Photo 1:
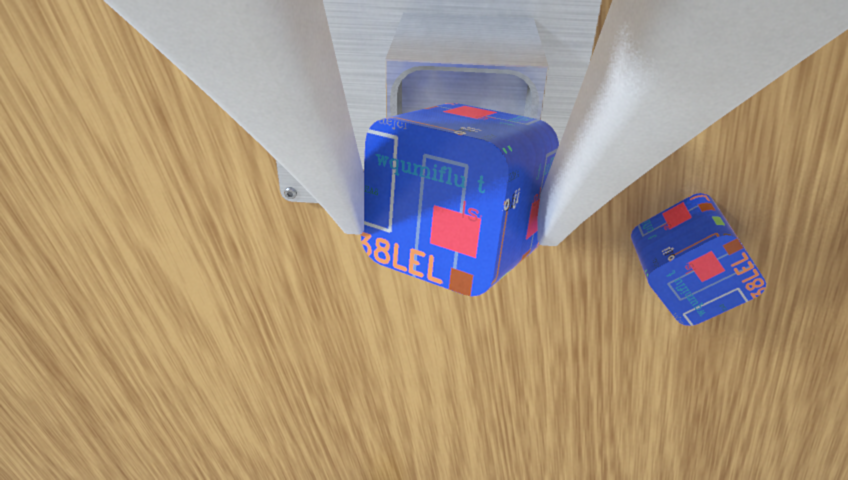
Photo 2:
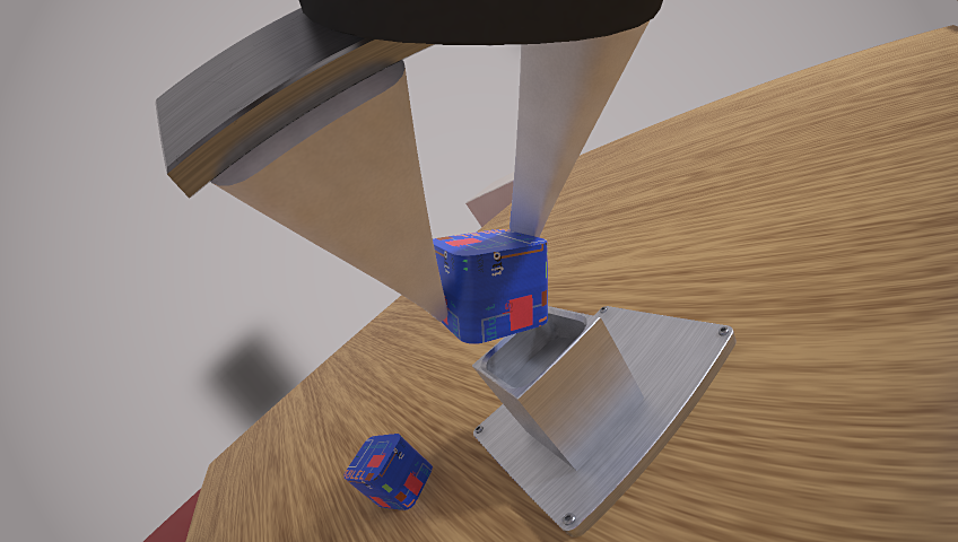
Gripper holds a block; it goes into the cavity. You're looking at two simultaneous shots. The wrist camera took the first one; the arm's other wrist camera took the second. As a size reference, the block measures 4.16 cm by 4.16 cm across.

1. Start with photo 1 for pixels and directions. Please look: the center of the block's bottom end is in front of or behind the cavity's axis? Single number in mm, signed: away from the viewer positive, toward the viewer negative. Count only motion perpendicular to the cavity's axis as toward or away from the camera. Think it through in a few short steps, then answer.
Photo 1: leading end at (486, 178), cavity at (461, 138)
Photo 2: leading end at (489, 317), cavity at (530, 344)
Let g be the gap along the axis, d the offset away from photo 1's camera, and s the offset to the right in photo 1
s ≈ 8.1 mm
In photo 1 it looks 11.9 mm out along the axis: 0.42 g + 0.9 d - 0.04 s = 11.9
In photo 2 it looks 20.4 mm out along the axis: 0.88 g + 0.45 d - 0.17 s = 20.4
Solving: g = 23.4 mm, d = 2.7 mm
=> 2.7
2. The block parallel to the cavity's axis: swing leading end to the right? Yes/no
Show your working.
Leading end at (486, 178)
30 mm back along its center line: (438, 202)
If it were straight, that would be at (488, 233)
The difference has a component of 50.5 px to the left
At about 3.77 px/mm, that's 50.5 / 3.77 = 13.4 mm
Its rear end leans asin(13.4 / 30) = 27° that way, so its leading end points to the right
=> no
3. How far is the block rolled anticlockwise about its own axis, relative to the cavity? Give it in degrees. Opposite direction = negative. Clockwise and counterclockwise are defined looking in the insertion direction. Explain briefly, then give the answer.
Across its leading end, its midline runs from (478, 240) to (495, 110)
Matched to the cavity, that would run from (478, 240) to (495, 110)
So it's rolled about 0°
=> 0
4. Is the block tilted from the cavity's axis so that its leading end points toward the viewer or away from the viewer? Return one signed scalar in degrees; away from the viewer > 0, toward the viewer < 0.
15
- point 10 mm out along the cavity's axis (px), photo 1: (461, 151)
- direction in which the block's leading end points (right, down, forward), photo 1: [0.52, -0.30, 0.80]
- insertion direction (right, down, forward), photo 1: [0.07, -0.57, 0.82]
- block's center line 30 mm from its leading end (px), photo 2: (486, 253)
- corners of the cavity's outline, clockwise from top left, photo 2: (478, 362), (539, 308), (590, 320), (519, 390)
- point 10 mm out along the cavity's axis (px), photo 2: (520, 328)
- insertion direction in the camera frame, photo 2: [0.55, 0.80, 0.24]
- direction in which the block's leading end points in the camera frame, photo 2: [0.06, 0.97, 0.25]
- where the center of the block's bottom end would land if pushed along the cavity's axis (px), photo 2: (516, 354)
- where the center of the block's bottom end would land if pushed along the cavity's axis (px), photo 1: (485, 144)
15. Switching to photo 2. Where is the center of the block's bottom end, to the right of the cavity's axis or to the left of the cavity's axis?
left
